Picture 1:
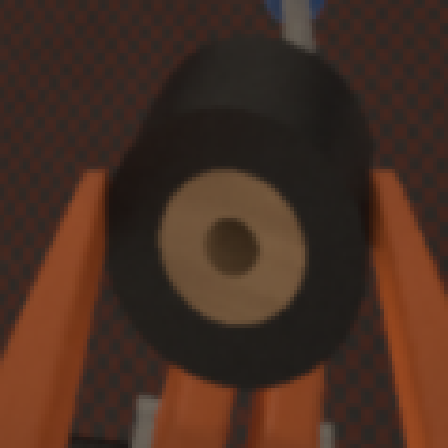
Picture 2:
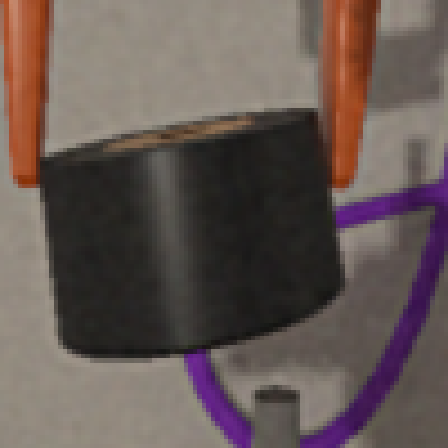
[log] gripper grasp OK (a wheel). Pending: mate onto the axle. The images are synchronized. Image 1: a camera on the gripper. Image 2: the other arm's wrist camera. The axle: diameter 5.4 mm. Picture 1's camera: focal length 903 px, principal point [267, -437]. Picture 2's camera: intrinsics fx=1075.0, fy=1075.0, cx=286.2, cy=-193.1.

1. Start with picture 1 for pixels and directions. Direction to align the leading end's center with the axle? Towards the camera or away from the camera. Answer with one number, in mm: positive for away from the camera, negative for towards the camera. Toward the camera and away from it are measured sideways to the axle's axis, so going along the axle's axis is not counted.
5.8
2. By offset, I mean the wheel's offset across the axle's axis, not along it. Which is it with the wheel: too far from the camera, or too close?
Too close to the camera, 5.8 mm.
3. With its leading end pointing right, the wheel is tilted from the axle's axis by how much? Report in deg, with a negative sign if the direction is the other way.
11
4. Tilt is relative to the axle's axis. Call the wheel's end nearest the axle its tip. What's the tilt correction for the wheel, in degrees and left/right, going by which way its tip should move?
11° left
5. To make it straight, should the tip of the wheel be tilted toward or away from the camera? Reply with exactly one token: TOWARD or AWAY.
TOWARD
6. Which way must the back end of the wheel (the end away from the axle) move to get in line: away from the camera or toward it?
Away from the camera
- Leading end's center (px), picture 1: [260, 150]
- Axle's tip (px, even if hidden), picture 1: [310, 150]
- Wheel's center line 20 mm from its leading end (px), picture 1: [232, 243]
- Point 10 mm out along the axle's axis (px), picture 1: [315, 196]
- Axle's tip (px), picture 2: [277, 395]
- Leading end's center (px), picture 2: [205, 312]
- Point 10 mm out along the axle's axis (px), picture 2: [280, 301]
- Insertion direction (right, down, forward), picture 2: [-0.03, 0.99, -0.16]
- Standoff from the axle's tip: 7.4 mm
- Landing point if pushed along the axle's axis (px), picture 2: [202, 379]
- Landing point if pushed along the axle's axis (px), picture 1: [259, 118]
